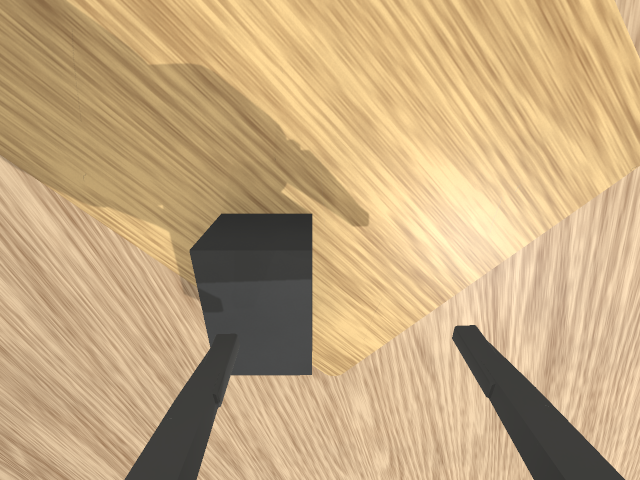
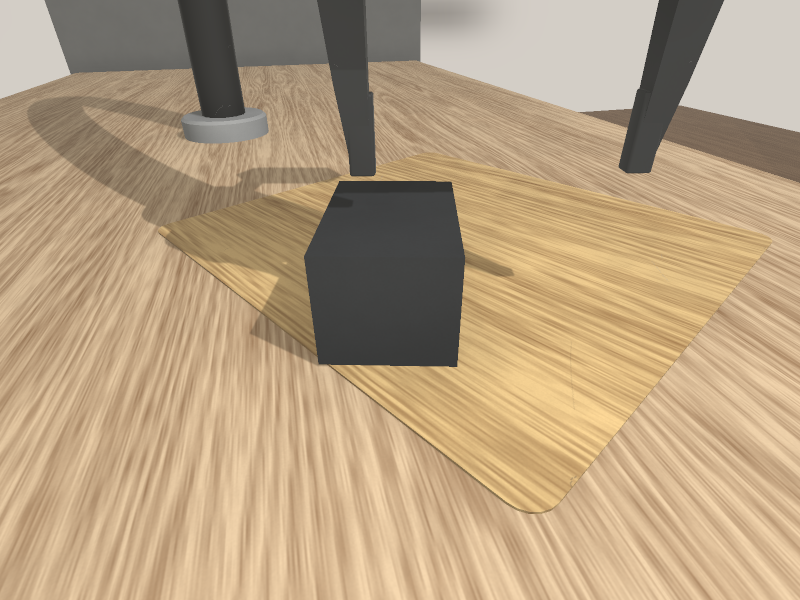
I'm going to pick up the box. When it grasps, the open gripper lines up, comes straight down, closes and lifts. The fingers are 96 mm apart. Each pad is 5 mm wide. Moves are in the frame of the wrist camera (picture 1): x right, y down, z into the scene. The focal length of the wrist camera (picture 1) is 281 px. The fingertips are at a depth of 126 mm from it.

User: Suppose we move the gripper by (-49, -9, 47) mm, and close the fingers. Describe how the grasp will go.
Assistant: It's held firmly, and lifts cleanly.

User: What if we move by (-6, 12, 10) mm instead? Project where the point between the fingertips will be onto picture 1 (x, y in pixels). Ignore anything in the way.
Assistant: (331, 354)

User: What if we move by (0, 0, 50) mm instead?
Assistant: (338, 308)

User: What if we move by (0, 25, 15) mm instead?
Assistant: (343, 375)

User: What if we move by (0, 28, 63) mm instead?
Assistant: (337, 345)
